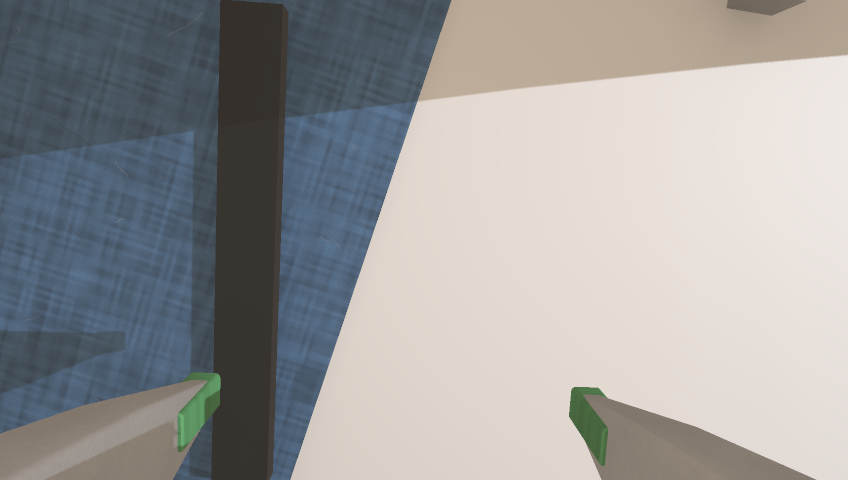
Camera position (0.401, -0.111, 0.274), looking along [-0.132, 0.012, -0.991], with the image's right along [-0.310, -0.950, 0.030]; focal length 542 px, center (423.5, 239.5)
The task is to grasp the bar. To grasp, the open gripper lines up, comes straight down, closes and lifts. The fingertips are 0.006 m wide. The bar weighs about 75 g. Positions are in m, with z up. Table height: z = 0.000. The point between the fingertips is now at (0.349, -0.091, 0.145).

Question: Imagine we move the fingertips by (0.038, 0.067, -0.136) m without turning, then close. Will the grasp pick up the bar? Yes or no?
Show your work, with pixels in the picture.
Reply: Open fingertips: (157, 249) and (336, 257)
Their height above the table: 0.009 m
Way in: clear.
The fingers overlap it by 0.004 m from their tips.
Width at the pads: 0.027 m
Once gripped, the pads press on it head-on.
Weight: about 75 g
Center of mass: (248, 255), 0.001 m horizontally from the middle of where it's gripped
The pads can hold that.
Answer: Yes
